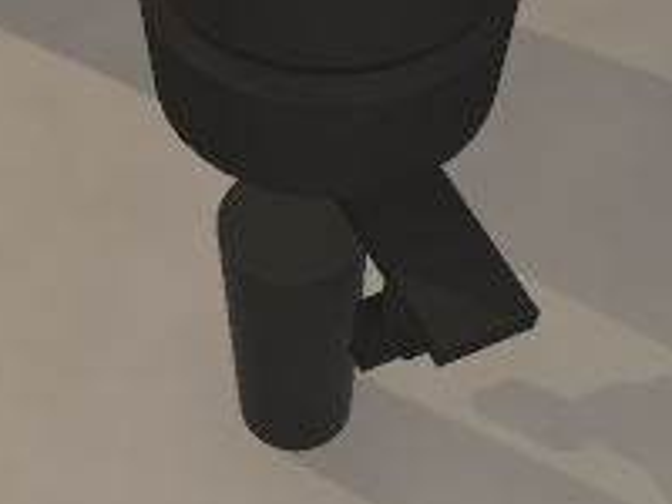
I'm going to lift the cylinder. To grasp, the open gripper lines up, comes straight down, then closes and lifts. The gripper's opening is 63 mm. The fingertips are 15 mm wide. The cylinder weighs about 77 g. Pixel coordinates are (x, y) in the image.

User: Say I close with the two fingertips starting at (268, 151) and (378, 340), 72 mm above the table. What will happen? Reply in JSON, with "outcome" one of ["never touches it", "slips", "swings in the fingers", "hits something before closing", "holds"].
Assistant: {"outcome": "holds"}
